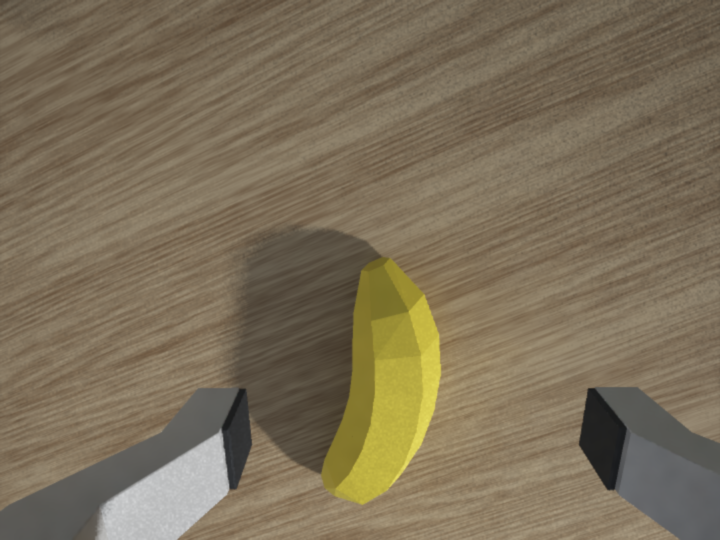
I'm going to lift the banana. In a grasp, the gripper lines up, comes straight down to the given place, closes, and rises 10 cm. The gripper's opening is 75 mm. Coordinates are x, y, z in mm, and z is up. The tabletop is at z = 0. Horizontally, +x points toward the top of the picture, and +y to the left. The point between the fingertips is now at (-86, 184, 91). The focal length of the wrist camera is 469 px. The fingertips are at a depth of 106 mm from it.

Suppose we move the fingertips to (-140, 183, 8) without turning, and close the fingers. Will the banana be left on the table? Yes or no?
No

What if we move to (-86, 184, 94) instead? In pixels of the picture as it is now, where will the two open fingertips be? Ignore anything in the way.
(246, 423) and (587, 423)

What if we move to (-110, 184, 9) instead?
(302, 343) and (485, 342)

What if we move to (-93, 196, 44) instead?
(247, 346) and (477, 346)

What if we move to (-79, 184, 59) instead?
(275, 326) and (536, 324)
